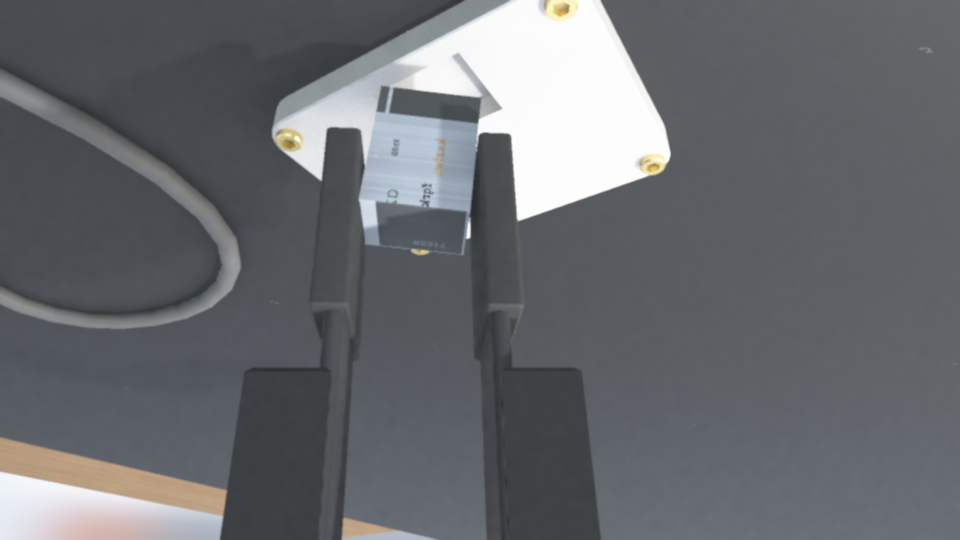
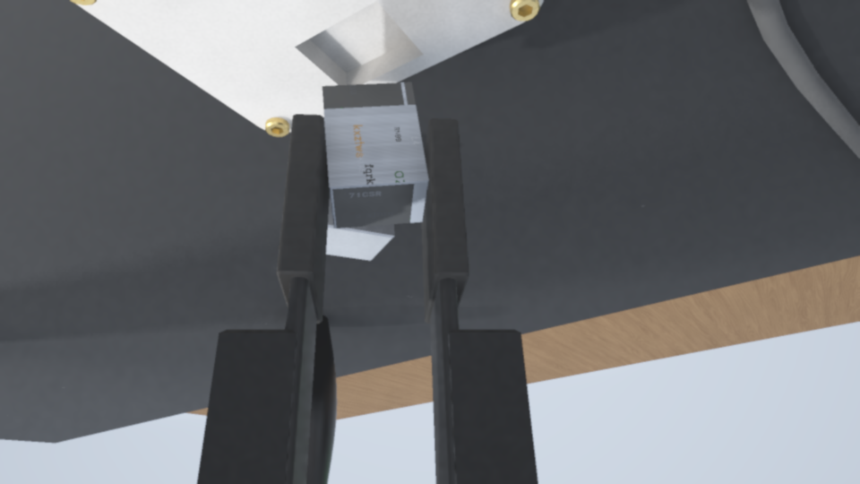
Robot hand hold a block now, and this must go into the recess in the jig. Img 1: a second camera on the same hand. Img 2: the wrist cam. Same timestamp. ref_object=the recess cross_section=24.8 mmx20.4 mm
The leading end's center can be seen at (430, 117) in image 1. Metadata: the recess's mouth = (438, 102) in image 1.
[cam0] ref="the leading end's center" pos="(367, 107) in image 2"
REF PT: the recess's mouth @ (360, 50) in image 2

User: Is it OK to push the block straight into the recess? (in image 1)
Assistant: No. Swing the block's tail end 4° right and 4° to the near side, pivoting on its leading end. Roll it 36° counterclockwise, as seen from its tail end. Move the block 2 mm right and 7 mm to the far side. Then slide it straight in.
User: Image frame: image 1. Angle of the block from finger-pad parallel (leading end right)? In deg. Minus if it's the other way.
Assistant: 6
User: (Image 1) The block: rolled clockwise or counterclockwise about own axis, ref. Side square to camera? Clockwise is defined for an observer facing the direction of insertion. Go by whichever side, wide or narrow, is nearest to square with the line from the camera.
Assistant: Counterclockwise
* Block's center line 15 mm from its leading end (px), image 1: (423, 171)
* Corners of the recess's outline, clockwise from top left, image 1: (371, 95), (458, 52), (503, 109), (421, 144)
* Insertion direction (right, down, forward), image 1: [0.00, -0.85, 0.52]
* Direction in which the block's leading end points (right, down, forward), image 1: [0.08, -0.88, 0.47]
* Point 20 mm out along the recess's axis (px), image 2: (361, 115)
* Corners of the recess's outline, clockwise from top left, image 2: (294, 46), (376, 0), (423, 54), (346, 92)
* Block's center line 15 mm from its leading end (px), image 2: (373, 155)
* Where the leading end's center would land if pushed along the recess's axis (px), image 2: (366, 70)
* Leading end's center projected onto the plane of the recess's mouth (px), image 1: (432, 79)
